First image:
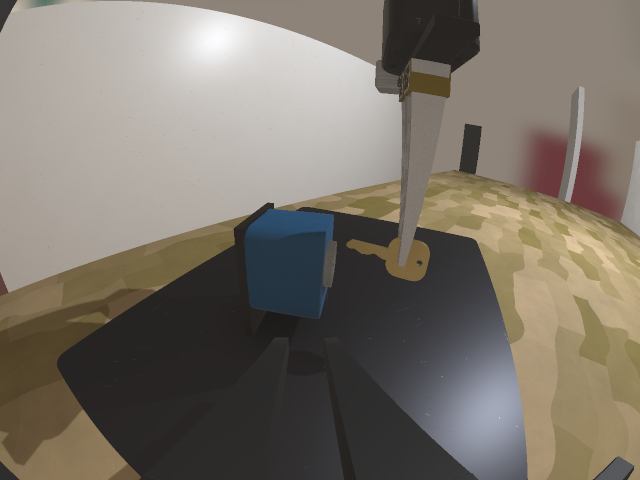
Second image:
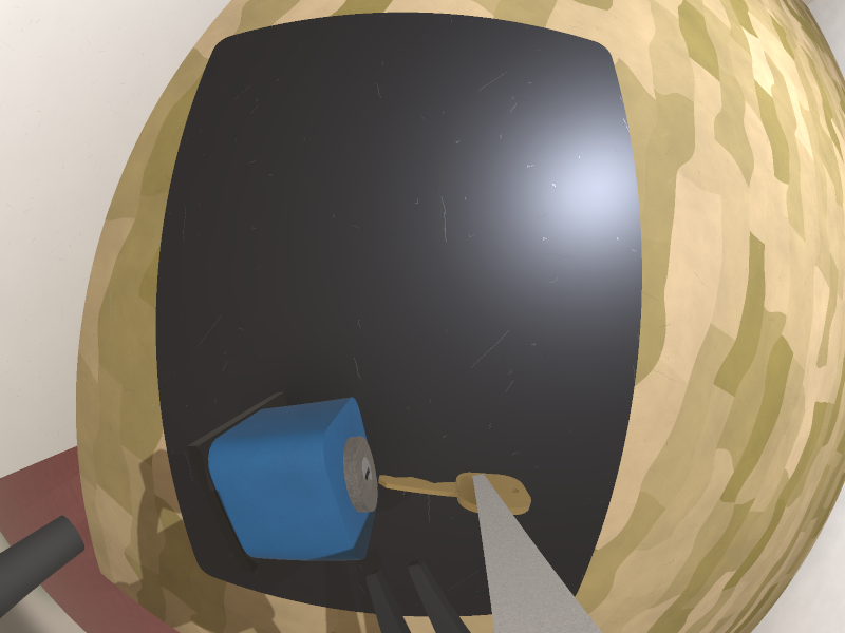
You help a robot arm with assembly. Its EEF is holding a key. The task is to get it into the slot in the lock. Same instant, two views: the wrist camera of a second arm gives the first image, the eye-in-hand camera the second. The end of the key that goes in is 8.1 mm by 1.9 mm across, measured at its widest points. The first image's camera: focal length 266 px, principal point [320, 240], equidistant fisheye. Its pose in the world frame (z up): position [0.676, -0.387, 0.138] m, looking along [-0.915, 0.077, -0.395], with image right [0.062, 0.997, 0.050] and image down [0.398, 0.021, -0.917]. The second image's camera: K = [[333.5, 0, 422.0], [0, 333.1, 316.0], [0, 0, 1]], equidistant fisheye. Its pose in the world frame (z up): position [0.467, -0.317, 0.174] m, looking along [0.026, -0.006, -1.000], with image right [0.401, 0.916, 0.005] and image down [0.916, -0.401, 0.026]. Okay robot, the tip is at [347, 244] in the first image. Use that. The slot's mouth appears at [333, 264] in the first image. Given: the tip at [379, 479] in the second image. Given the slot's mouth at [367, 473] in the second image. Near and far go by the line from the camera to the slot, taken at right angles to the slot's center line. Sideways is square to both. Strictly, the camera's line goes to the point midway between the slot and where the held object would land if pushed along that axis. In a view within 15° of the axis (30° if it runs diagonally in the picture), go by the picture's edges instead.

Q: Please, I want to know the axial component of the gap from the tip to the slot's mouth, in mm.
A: 7.5 mm
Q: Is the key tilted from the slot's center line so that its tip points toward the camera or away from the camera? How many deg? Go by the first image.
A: away, 18 degrees
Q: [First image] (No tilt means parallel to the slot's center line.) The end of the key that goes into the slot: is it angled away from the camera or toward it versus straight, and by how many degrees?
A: Away from the camera, 18°
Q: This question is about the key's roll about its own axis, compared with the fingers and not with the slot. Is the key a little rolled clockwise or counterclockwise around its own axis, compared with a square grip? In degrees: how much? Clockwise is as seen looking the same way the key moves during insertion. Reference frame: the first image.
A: 0 degrees
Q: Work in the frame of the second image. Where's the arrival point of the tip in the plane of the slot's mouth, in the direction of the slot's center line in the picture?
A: [358, 481]
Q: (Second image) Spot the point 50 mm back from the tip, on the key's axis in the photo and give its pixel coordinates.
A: [514, 493]
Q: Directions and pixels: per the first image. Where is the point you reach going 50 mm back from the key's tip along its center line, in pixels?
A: [420, 262]
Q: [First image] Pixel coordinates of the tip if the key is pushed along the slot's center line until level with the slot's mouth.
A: [336, 242]
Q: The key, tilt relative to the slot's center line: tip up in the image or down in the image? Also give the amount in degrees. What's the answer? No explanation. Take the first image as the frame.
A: up, 8 degrees
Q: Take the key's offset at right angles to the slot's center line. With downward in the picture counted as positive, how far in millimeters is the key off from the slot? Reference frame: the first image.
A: -14.5 mm
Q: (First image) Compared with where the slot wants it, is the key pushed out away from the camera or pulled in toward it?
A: Pulled in
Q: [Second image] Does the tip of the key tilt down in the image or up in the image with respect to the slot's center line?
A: up
